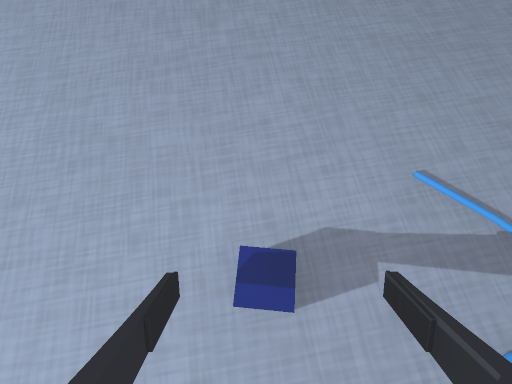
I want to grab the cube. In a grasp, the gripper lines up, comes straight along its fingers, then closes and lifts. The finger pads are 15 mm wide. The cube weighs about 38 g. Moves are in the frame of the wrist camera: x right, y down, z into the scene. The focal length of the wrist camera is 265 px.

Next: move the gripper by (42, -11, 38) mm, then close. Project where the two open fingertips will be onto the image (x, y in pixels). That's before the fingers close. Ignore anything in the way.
(258, 248) and (419, 247)

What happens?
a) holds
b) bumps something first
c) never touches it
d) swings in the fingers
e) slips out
b
